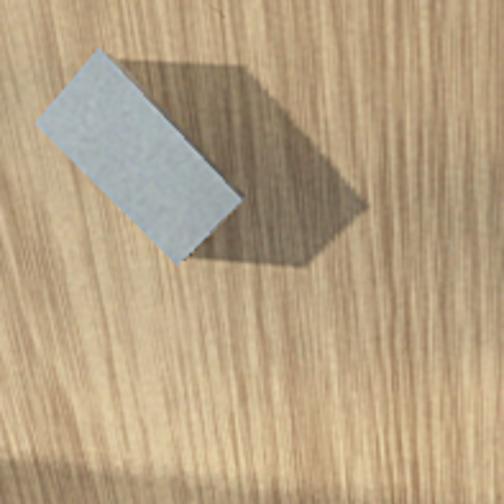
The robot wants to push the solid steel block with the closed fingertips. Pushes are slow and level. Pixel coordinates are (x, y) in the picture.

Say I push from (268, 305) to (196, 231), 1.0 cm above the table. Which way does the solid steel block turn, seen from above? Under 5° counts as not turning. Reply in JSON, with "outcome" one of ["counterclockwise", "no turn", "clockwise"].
{"outcome": "no turn"}
